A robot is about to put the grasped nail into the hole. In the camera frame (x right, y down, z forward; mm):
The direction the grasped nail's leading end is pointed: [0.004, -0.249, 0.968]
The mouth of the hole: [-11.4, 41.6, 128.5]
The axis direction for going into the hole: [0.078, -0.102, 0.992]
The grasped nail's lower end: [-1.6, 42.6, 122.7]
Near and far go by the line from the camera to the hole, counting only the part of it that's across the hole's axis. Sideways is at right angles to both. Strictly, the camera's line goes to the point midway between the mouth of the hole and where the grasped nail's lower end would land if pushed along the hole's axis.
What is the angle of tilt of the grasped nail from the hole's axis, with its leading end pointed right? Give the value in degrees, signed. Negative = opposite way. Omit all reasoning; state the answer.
-6.4

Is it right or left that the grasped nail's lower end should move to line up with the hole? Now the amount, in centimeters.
0.99 cm left

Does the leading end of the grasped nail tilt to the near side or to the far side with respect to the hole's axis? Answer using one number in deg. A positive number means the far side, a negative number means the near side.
-7.1
